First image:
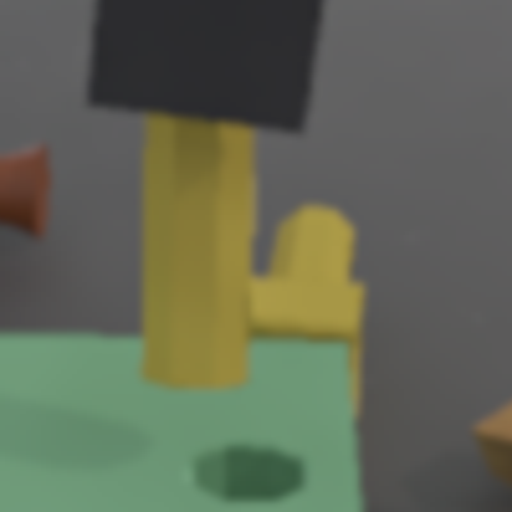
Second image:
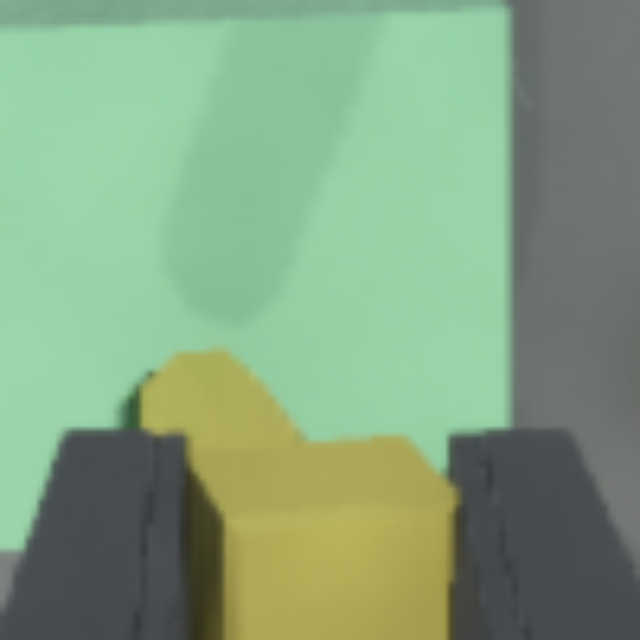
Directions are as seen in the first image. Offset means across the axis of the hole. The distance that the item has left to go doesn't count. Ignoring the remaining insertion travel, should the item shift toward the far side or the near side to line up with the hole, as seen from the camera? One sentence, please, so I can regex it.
It should shift toward the near side.
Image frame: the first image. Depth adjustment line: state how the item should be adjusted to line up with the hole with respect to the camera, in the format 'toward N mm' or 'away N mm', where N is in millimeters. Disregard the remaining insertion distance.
toward 2.6 mm
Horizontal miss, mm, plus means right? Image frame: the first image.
-6.2 mm
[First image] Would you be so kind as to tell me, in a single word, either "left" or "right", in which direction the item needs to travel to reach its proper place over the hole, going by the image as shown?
right
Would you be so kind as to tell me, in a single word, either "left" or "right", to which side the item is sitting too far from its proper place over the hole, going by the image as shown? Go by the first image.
left
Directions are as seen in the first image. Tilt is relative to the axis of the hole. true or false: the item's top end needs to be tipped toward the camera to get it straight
true
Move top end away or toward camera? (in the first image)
toward
